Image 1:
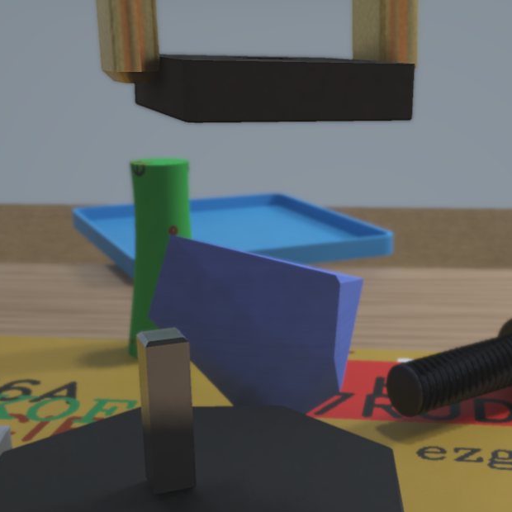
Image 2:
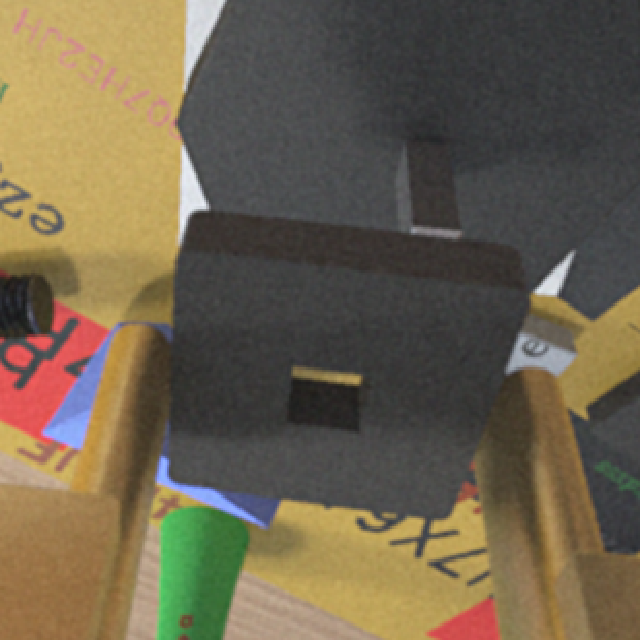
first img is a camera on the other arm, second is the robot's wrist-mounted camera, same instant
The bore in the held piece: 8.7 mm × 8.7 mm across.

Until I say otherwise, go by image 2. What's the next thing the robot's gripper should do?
Move the held piece 15 mm to the right and 14 mm further from the camera. Then guide it straight on.
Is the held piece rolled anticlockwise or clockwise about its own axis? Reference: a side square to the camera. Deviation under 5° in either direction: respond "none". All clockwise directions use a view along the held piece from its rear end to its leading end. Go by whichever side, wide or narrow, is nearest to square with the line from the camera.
clockwise
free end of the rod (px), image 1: (162, 334)
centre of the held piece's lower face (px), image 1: (266, 112)
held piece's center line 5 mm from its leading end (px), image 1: (266, 80)
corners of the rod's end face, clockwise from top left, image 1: (141, 331), (175, 327), (183, 337), (148, 341)
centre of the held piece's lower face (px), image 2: (329, 353)
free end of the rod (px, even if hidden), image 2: (432, 252)
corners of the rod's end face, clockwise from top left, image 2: (416, 233), (456, 238), (447, 270), (408, 266)
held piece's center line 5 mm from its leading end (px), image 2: (328, 380)
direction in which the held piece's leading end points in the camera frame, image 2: [0.13, -0.67, 0.73]
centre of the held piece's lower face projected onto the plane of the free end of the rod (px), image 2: (333, 187)
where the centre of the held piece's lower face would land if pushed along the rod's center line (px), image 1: (271, 337)
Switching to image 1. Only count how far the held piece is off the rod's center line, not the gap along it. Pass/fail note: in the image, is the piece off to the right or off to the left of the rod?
Off to the right
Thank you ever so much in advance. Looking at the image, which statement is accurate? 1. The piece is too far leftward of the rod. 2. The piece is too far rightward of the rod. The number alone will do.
2
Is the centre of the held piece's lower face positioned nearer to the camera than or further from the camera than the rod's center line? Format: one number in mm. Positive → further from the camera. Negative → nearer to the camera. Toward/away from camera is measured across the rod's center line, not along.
-5
